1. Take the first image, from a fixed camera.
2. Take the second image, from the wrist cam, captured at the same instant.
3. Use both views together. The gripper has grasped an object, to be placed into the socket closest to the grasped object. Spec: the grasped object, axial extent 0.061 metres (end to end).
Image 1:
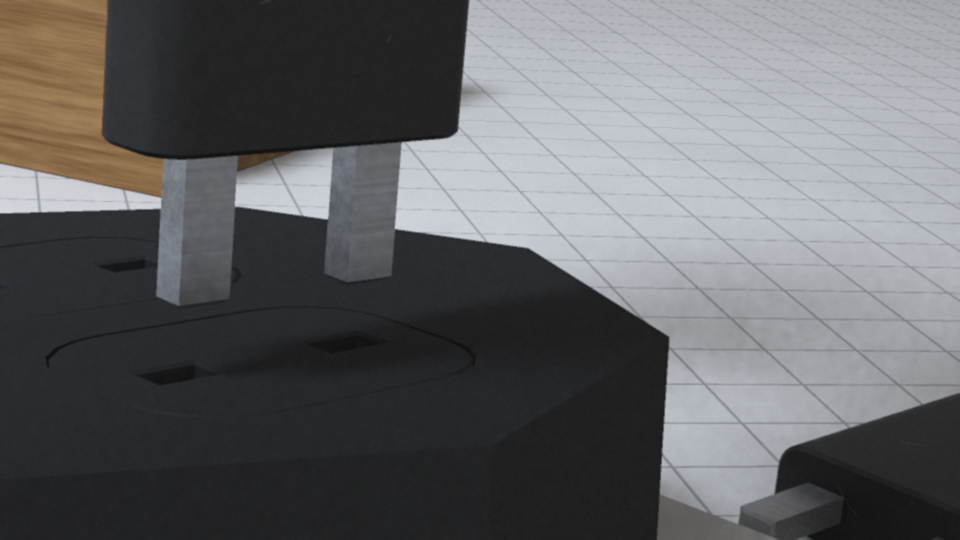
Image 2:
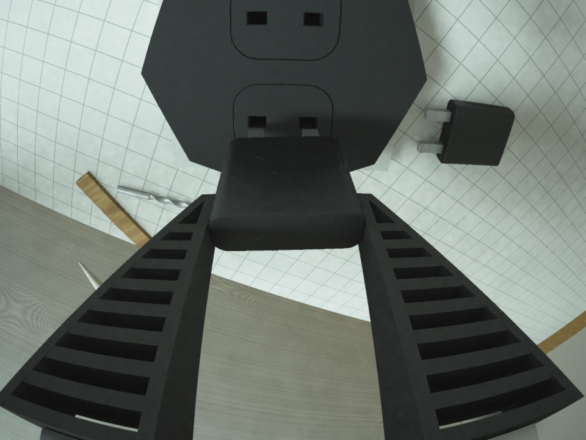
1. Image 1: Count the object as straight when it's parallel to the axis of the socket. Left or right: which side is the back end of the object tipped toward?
Right
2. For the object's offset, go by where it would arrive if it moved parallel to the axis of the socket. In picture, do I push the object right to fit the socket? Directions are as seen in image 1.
No
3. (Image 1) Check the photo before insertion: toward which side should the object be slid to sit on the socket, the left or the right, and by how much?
The left, 1.3 mm
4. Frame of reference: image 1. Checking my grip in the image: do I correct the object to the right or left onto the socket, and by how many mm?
Left, 1.3 mm
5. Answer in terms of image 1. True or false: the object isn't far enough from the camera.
True
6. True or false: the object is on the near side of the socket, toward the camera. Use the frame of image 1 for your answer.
True
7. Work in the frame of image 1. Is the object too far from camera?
No
